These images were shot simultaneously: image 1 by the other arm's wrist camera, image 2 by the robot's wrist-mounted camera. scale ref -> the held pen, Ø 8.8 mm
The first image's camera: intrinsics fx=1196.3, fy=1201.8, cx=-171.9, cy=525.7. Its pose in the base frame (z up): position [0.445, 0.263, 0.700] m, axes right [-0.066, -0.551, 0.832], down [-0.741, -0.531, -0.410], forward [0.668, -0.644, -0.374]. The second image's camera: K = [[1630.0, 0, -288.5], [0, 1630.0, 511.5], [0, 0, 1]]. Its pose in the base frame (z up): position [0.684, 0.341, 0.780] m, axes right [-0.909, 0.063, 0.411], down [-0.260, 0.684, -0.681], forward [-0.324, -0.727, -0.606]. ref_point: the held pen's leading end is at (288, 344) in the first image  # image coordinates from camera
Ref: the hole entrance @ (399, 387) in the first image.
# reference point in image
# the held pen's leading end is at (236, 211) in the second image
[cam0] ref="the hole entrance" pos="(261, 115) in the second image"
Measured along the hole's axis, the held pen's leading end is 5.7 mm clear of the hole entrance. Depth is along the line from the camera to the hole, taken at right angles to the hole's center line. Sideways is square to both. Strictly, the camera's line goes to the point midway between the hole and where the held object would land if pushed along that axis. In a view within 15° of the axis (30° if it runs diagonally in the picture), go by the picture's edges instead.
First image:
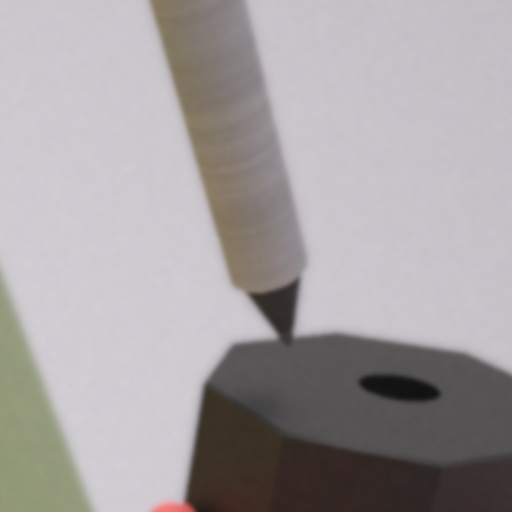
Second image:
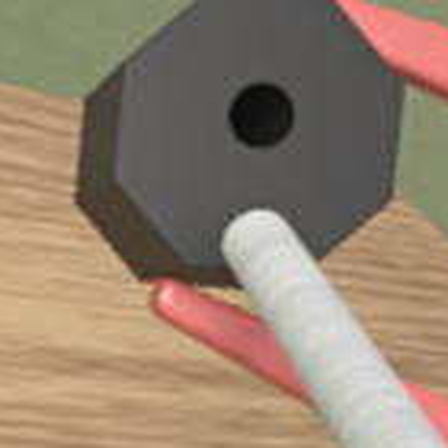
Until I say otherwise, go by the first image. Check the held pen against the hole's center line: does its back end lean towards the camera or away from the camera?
towards
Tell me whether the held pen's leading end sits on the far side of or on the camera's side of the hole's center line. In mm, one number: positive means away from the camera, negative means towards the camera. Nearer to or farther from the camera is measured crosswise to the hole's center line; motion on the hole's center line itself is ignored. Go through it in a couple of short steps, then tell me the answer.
The first image: leading end at (288, 344), hole at (399, 387)
The second image: leading end at (236, 211), hole at (261, 115)
Let g be the gap along the axis, d the offset away from the first image's camera, and s the offset to the right in the first image
s ≈ -13.3 mm
In the first image it looks 2.9 mm out along the axis: 0.94 g + 0.33 d + 0.01 s = 2.9
In the second image it looks 9.8 mm across the axis (down is positive): -0.97 d - 0.24 s = 9.8
Solving: g = 5.6 mm, d = -6.8 mm
=> -6.8
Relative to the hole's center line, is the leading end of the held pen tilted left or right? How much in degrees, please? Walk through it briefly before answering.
Leading end at (288, 344)
30 mm back along its center line: (230, 122)
If it were straight, that would be at (341, 81)
The difference has a component of 94.8 px left
At about 9.74 px/mm, that's 94.8 / 9.74 = 9.7 mm
Its back end leans asin(9.7 / 30) = 19° that way, so its leading end points right
=> 19° right
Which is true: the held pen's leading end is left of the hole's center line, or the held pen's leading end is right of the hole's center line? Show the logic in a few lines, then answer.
Leading end at (288, 344), hole at (399, 387)
Gap along the axis ≈ 5.7 mm
Pushed straight in, it lands at (279, 388)
Its miss has a component of 116.2 px left
Scale that way ≈ 8.72 px/mm
Offset = 116.2 / 8.72 = 13.3 mm
=> left
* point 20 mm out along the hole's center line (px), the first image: (439, 225)
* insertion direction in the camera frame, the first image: [-0.01, 0.88, 0.47]
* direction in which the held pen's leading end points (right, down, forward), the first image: [0.43, 0.70, 0.57]
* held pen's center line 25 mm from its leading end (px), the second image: (284, 284)
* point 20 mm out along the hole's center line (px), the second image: (308, 88)
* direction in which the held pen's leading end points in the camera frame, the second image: [0.03, -0.53, 0.85]
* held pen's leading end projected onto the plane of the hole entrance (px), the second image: (224, 216)
